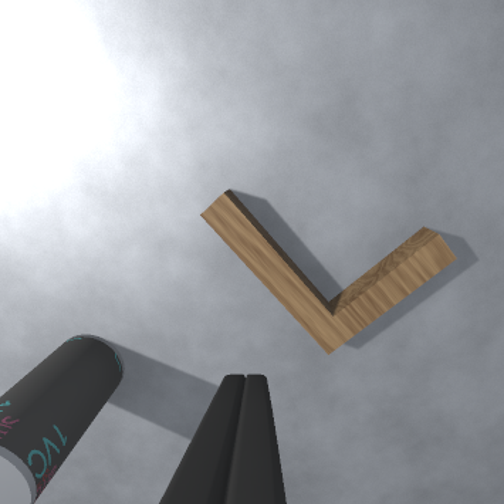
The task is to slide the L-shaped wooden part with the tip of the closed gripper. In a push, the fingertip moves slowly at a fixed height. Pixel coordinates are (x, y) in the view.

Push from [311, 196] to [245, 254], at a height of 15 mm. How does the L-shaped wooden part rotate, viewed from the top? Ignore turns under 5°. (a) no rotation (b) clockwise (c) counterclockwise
c
